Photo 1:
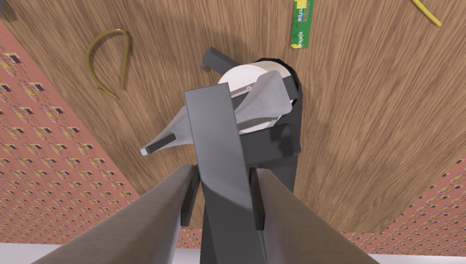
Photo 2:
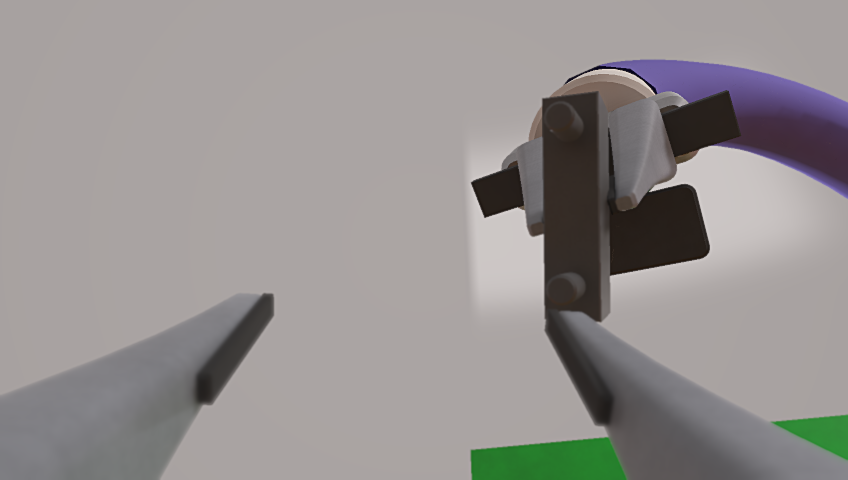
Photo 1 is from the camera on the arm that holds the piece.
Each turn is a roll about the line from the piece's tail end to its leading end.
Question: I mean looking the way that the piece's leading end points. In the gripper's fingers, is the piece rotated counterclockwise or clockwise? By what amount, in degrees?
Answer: counterclockwise, 15°
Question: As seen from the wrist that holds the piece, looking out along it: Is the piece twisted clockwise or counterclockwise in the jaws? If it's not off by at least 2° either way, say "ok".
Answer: counterclockwise
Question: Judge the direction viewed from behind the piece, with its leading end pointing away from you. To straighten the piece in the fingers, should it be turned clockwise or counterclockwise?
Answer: clockwise
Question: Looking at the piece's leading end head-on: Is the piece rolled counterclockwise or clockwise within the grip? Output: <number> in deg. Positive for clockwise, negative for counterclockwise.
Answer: 15
